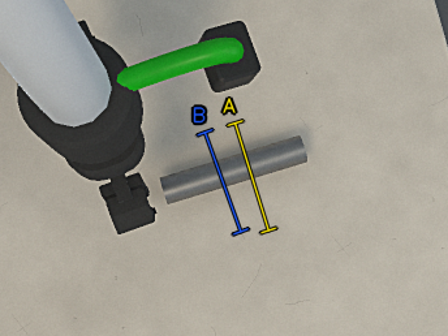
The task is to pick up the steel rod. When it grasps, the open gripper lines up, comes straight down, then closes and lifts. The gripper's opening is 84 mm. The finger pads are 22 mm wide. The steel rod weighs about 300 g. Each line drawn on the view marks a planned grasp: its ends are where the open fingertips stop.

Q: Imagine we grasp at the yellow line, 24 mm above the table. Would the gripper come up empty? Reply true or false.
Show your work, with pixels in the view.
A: Open fingertips: (235, 123) and (268, 230)
Way in: clear.
Between the pads: nothing. They close 2 mm short of it.
Answer: true
